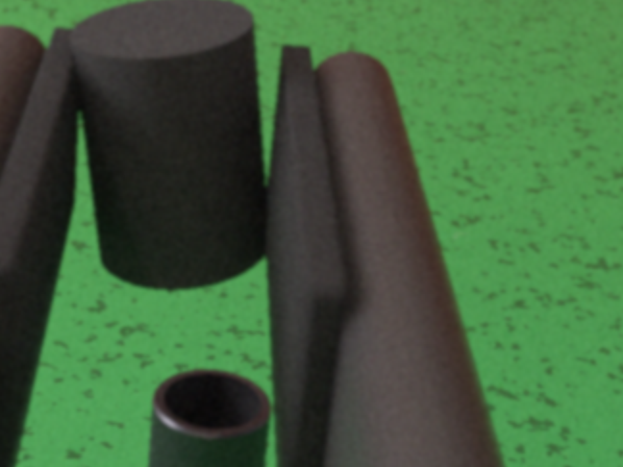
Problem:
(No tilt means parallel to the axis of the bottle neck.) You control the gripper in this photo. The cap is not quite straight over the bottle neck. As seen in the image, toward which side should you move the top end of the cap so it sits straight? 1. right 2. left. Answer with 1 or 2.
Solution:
1
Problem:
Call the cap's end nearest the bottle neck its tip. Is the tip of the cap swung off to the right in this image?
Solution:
Yes.
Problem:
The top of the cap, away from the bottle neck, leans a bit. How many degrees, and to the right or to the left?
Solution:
9° to the left
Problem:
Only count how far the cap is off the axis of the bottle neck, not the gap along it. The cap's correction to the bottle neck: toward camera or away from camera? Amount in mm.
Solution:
Toward camera, 6.5 mm.
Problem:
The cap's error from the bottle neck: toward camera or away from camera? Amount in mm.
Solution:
Away from camera, 6.5 mm.
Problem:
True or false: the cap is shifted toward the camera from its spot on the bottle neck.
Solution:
False
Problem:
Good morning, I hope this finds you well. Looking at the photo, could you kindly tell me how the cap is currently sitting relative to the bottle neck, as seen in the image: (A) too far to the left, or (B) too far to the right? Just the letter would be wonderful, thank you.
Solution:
A
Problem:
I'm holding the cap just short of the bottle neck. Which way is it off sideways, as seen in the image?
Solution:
Left.
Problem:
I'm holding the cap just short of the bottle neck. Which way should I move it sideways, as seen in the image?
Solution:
Right.
